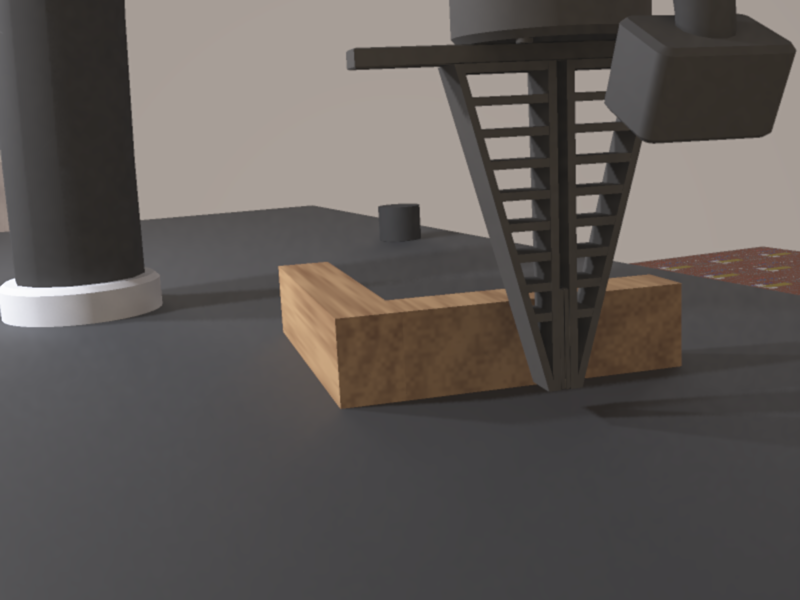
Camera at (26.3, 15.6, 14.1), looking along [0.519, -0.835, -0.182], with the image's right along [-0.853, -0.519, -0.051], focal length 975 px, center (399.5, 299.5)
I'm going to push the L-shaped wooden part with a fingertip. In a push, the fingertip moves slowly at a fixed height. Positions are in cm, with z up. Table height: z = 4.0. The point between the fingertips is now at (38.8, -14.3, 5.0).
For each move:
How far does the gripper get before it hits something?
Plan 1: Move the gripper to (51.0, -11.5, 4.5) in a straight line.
About 5.4 cm
